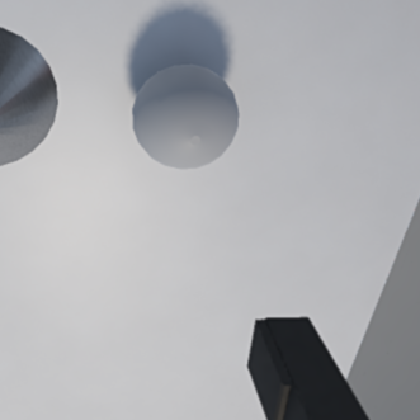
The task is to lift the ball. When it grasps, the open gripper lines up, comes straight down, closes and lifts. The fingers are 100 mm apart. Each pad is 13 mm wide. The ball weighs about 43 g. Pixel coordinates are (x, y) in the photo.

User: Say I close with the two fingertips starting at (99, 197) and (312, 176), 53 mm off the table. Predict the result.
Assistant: The fingers miss it, and close on air.
